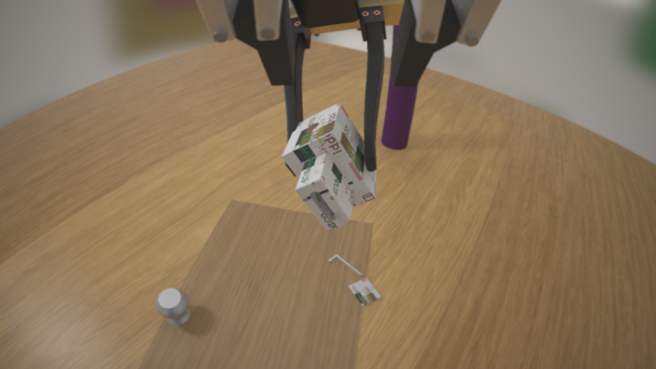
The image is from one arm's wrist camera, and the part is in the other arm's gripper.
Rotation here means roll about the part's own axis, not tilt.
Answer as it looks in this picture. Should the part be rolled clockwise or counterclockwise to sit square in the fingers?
clockwise
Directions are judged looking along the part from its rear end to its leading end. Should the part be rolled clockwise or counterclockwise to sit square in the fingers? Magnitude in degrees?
counterclockwise, 21°
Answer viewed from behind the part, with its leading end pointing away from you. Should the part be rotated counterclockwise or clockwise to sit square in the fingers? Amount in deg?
counterclockwise, 21°
